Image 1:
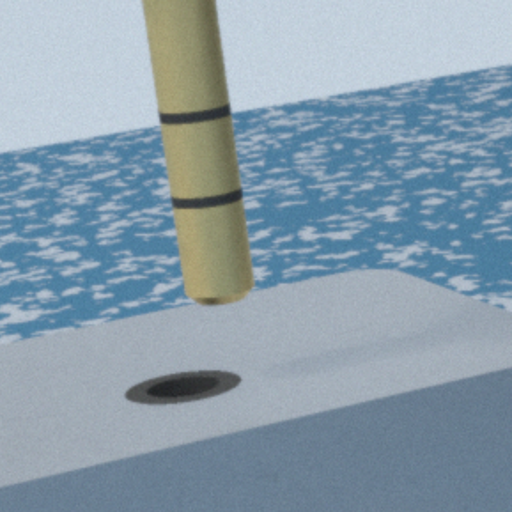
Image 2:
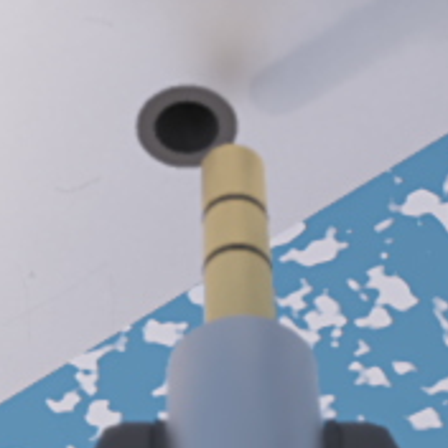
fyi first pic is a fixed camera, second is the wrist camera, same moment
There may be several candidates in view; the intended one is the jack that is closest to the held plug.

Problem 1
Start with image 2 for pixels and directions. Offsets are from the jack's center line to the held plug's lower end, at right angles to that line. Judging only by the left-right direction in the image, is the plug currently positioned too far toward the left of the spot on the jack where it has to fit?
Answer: No

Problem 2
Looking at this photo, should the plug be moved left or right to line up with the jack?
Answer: It should be moved left.

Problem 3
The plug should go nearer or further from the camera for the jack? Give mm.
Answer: Further, 1 mm.

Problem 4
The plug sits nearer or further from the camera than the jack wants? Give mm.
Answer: Nearer, 1 mm.

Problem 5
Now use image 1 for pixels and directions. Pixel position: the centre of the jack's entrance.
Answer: [183, 387]

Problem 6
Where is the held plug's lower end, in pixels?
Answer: [221, 299]

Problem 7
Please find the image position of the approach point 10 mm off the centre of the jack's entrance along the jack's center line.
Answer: [167, 281]

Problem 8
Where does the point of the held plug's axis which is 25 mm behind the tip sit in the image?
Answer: [181, 20]

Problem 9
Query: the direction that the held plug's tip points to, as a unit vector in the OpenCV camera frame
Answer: [0.11, 0.94, 0.33]

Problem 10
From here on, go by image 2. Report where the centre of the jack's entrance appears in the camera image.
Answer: [186, 127]

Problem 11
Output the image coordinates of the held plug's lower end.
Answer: [232, 164]

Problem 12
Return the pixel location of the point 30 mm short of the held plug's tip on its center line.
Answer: [241, 371]

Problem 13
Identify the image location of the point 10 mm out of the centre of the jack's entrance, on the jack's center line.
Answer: [187, 184]

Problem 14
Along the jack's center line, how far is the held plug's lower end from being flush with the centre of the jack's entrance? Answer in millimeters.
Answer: 8 mm

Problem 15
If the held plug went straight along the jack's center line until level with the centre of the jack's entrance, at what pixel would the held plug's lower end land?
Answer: [230, 119]

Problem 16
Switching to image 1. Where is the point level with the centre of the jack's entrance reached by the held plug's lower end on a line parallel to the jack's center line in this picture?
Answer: [233, 382]
